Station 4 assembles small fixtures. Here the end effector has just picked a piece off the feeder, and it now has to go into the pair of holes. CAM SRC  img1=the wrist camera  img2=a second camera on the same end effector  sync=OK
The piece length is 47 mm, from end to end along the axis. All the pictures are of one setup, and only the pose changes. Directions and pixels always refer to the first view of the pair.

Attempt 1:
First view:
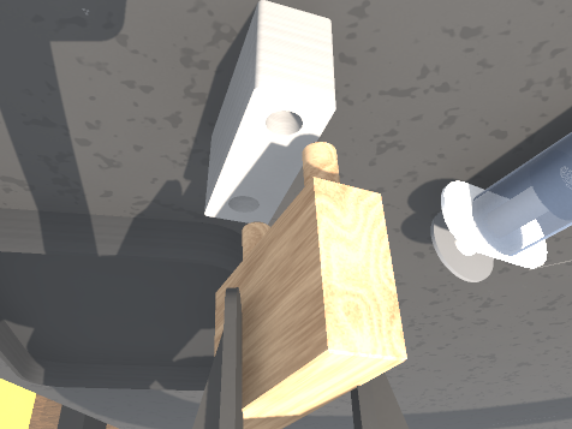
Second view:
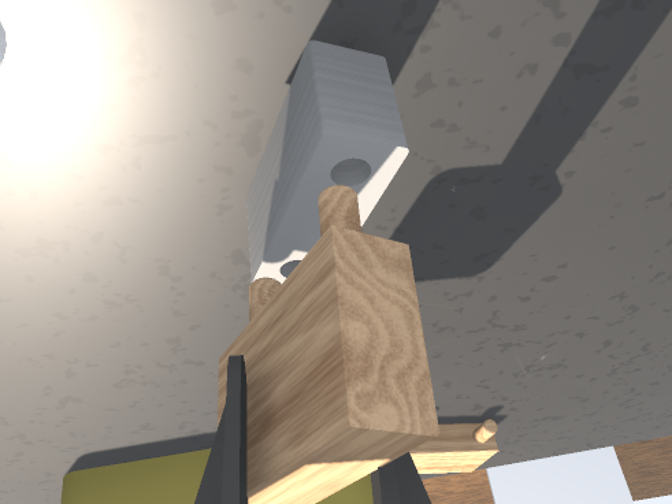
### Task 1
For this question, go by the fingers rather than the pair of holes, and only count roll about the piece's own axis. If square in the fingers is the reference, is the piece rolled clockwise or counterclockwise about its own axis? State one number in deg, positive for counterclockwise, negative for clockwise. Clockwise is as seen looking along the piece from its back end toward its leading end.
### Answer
-27
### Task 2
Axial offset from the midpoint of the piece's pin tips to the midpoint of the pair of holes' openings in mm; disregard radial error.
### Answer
5.7 mm

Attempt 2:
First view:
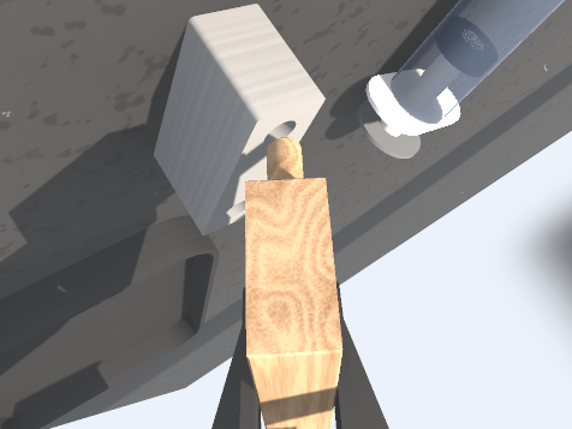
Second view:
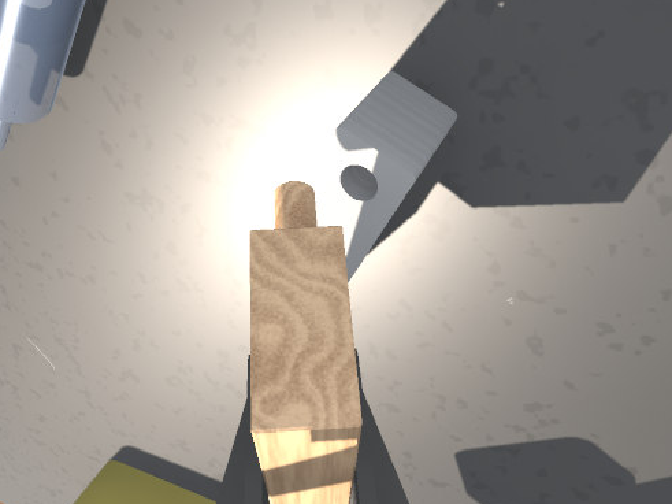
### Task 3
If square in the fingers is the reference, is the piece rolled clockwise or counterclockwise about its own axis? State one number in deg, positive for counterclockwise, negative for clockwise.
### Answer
0
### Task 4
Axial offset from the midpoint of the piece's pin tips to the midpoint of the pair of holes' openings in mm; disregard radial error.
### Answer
6.7 mm

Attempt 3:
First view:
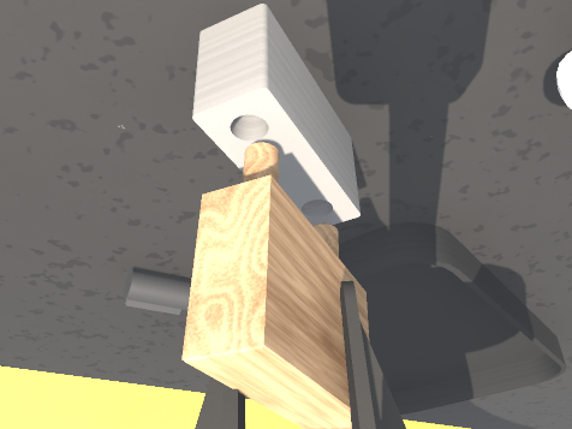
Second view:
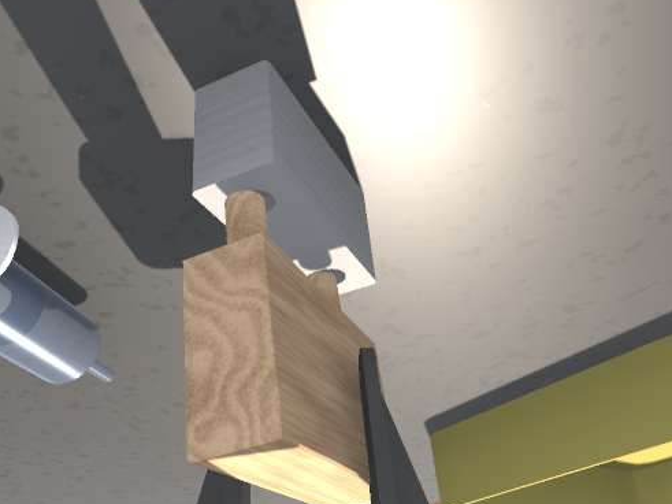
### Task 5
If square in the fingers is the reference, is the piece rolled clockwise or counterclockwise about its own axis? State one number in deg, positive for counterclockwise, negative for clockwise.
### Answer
24
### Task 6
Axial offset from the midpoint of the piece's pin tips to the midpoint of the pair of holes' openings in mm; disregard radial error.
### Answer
2.8 mm

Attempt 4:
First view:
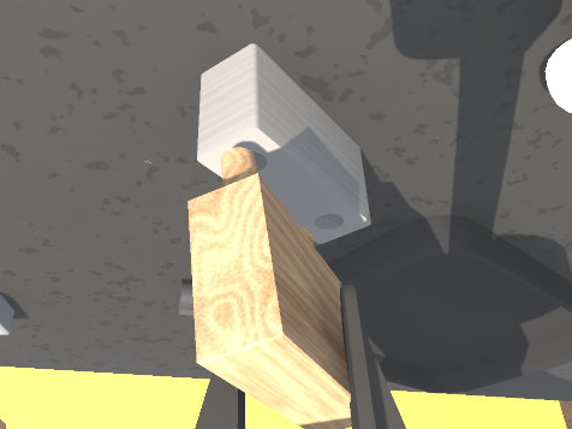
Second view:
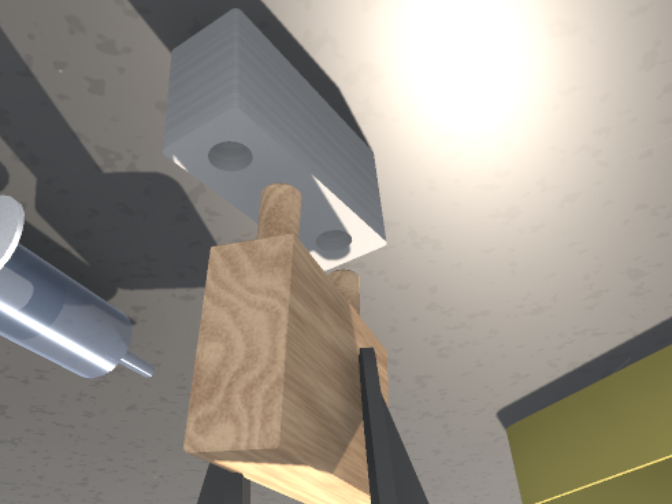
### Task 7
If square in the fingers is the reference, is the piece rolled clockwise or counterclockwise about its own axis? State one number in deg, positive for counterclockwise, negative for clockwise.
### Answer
21
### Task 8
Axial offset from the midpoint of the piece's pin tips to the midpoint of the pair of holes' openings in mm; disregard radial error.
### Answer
4.9 mm

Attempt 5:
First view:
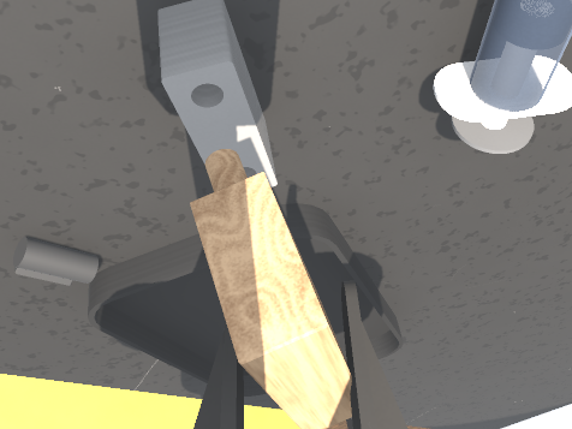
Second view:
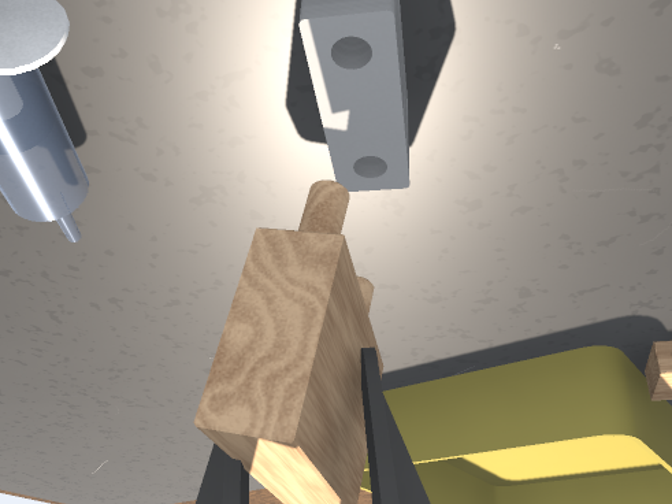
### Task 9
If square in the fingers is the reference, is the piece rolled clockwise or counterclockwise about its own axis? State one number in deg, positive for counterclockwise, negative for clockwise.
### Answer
12
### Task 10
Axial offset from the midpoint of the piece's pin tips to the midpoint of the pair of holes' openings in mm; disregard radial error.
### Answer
26.9 mm
